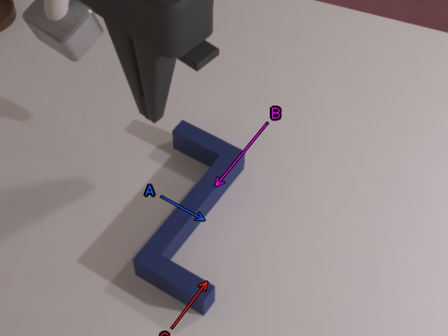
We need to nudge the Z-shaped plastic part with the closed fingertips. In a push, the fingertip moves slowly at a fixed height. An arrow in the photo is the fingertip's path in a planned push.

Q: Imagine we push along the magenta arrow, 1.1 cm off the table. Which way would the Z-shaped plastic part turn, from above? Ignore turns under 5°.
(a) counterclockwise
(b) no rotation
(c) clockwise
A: b

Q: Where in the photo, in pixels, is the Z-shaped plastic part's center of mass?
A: [192, 210]

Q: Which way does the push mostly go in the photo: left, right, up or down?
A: down

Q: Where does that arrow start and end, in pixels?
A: From [267, 123] to [216, 185]
